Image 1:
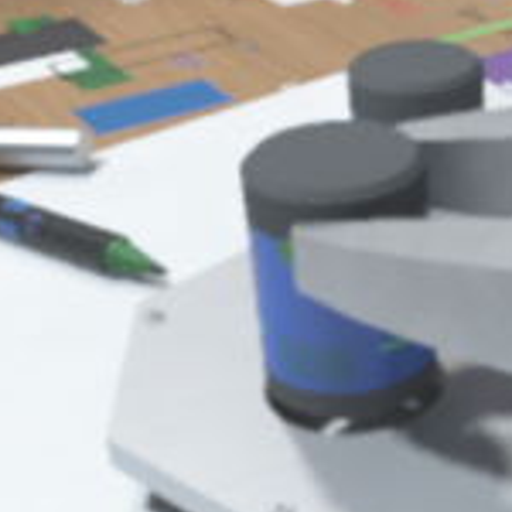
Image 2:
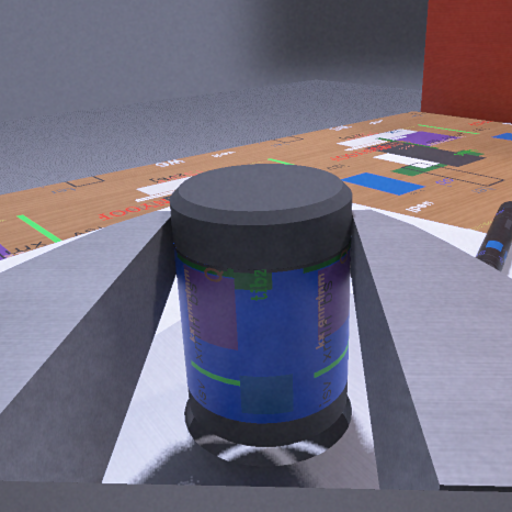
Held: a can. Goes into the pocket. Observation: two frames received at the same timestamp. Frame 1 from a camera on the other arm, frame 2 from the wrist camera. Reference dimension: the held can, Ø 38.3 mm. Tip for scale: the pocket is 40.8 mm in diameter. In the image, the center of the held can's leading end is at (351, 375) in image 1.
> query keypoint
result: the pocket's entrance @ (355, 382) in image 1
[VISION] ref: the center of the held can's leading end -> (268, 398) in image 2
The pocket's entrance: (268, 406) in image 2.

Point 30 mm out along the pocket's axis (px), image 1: (344, 264)
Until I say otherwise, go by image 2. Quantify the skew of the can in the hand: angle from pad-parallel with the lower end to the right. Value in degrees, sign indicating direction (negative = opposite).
0
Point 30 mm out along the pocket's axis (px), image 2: (264, 296)
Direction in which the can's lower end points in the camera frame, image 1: [0.01, 0.85, 0.52]
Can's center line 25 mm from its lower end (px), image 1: (343, 278)
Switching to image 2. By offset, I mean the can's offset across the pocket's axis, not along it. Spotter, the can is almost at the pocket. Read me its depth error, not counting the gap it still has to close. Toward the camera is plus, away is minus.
-0.7 mm
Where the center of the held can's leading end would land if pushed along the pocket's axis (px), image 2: (268, 404)
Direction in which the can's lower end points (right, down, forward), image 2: [0.03, 0.92, 0.38]
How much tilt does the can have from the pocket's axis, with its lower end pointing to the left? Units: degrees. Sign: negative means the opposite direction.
0
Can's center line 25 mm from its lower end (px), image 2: (265, 308)
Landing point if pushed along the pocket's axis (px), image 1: (352, 381)
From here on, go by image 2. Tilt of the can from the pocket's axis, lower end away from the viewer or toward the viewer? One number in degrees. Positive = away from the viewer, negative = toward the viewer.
0
